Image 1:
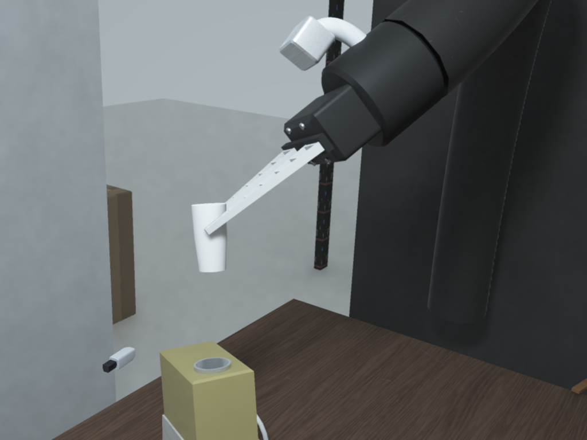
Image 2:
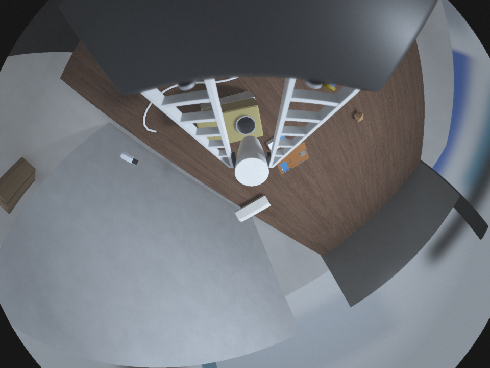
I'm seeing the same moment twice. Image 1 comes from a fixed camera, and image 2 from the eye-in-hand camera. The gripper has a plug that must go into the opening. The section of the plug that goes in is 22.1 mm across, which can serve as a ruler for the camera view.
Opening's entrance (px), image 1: [212, 363]
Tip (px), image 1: [212, 270]
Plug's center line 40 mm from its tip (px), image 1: [209, 211]
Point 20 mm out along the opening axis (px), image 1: [210, 335]
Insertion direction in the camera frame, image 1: [0.05, 0.99, 0.13]
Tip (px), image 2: [250, 144]
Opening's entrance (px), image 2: [246, 125]
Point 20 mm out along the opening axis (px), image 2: [246, 131]
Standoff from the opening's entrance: 6.54 cm
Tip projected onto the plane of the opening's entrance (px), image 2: [246, 122]
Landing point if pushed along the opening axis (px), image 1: [219, 362]

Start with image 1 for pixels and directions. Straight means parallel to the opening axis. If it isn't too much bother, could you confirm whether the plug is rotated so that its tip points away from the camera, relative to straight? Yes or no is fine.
No

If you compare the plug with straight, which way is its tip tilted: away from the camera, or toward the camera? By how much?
Toward the camera, 2.7 degrees
